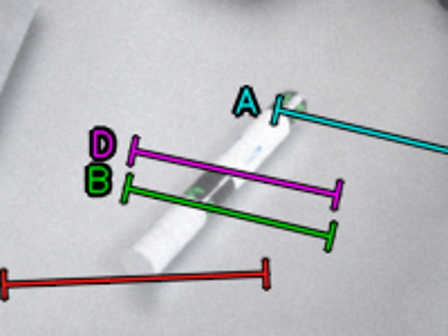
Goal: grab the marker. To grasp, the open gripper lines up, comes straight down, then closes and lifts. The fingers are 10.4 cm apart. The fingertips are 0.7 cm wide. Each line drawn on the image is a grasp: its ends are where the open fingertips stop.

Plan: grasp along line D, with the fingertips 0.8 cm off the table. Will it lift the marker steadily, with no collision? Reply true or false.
true
